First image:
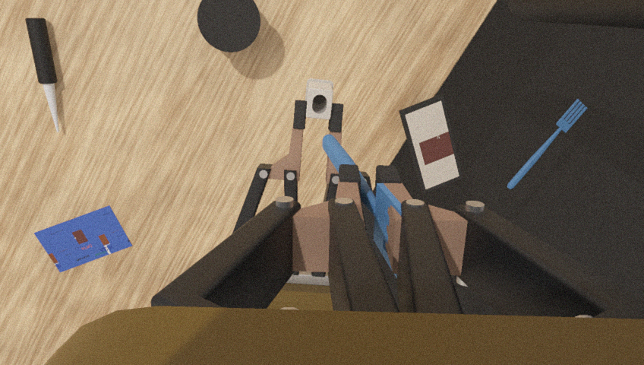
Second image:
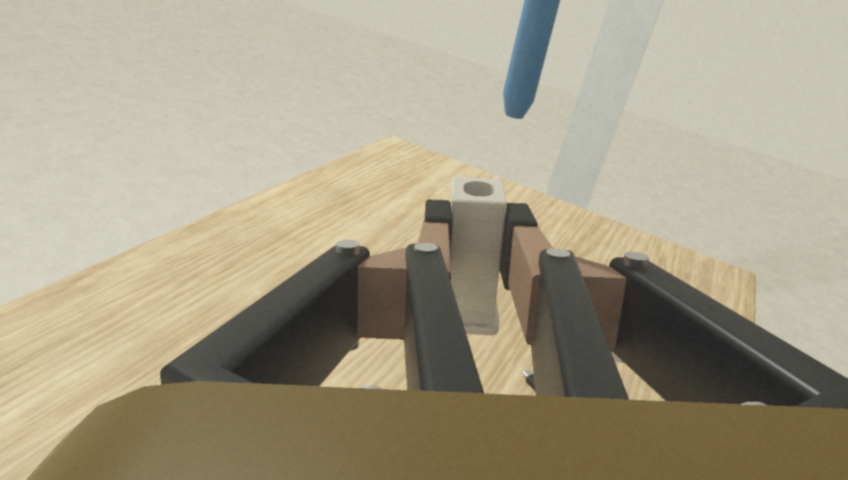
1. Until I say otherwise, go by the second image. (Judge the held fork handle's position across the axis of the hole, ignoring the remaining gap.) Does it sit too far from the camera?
No.

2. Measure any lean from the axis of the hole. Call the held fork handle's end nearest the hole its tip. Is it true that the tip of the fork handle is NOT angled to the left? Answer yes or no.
no

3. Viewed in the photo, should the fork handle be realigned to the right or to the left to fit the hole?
Left

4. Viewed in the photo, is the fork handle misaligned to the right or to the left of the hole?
Right
